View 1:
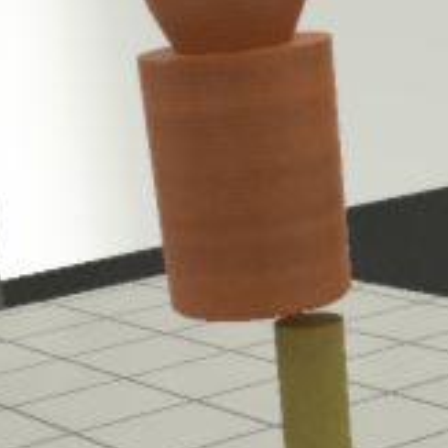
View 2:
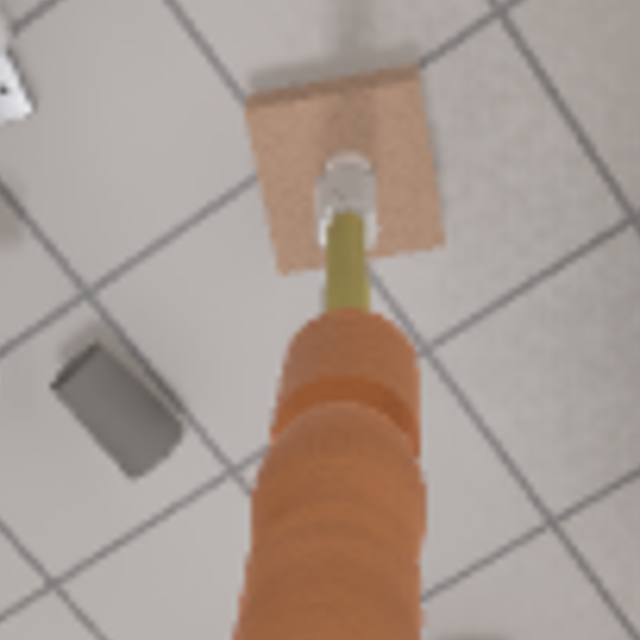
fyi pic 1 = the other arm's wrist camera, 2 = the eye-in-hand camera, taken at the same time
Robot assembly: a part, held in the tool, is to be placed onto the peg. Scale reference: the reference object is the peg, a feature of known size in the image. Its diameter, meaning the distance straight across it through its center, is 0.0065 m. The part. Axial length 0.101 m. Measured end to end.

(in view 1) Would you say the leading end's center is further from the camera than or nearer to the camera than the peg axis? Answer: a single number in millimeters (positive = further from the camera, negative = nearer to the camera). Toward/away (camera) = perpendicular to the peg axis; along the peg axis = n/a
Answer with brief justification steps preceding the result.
View 1: leading end at [261, 297], peg at [308, 320]
View 2: leading end at [351, 371], peg at [346, 394]
Let g be the gap along the axis, d the offset away from view 1's camera, and s the offset to the right in view 1
s ≈ -4.2 mm
In view 1 it looks 2.4 mm out along the axis: 0.98 g + 0.22 d = 2.4
In view 2 it looks 0.6 mm across the axis (right is positive): 1.0 d = 0.6
Solving: g = 2.3 mm, d = 0.6 mm
So: 0.6
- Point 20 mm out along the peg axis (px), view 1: [290, 86]
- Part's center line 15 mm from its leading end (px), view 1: [242, 124]
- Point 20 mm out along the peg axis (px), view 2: [345, 466]
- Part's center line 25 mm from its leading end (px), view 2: [343, 459]
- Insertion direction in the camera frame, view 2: [0.01, -0.42, 0.91]
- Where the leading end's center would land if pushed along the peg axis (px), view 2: [350, 363]
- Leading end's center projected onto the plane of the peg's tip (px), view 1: [263, 322]
